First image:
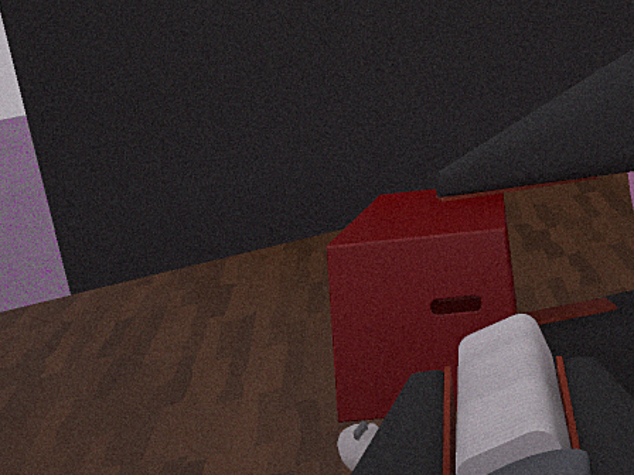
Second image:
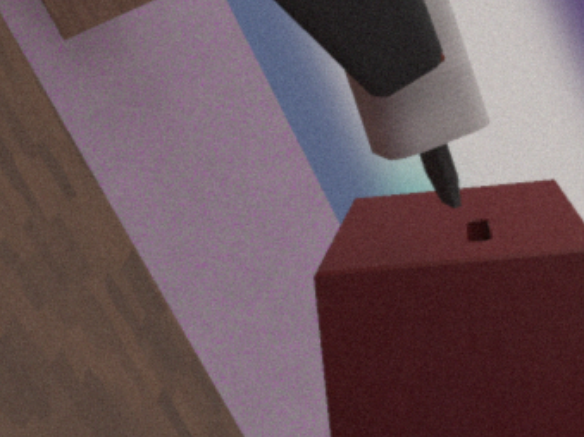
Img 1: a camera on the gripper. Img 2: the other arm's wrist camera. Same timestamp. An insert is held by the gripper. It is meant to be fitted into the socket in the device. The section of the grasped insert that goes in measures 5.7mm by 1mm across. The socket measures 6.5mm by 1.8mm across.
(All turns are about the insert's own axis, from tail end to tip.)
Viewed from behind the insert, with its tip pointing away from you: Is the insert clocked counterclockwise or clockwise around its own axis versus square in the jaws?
counterclockwise
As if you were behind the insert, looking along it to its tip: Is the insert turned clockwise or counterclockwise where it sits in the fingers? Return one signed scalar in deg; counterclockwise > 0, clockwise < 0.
19
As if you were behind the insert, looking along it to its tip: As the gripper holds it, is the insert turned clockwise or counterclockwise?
counterclockwise
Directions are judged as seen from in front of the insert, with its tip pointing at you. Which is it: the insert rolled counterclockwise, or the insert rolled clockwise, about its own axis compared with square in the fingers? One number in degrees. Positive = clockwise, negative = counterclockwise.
19
